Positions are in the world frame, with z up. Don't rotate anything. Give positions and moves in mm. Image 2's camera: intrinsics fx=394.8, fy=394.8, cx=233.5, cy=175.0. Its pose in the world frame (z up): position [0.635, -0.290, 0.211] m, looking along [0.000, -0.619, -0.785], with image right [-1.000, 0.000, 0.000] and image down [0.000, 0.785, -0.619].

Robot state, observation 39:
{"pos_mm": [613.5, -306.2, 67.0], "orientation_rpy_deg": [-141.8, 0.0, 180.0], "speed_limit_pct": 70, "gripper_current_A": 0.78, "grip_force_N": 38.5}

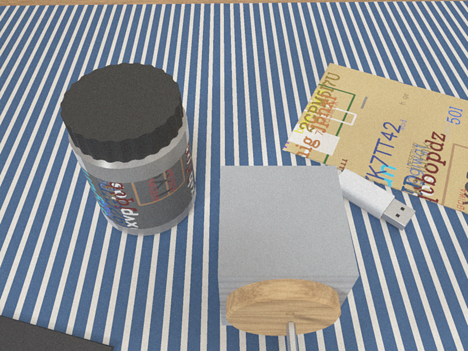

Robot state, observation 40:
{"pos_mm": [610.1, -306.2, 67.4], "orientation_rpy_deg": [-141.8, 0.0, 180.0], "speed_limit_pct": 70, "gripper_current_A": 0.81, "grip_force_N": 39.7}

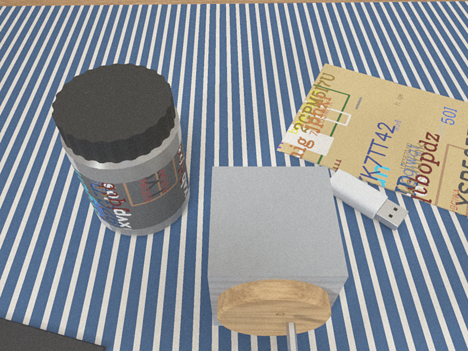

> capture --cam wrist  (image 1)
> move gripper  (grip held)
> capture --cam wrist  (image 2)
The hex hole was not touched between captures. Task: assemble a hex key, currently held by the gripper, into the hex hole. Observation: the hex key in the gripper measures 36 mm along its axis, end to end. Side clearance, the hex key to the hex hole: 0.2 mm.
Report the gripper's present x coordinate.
610.1
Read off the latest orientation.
[-141.8, 0.0, 180.0]
